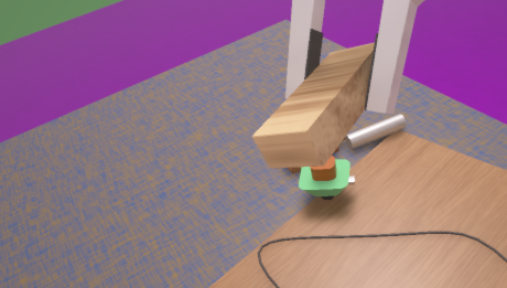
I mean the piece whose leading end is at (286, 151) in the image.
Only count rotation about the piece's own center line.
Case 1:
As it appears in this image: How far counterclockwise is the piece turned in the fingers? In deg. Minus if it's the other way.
+16
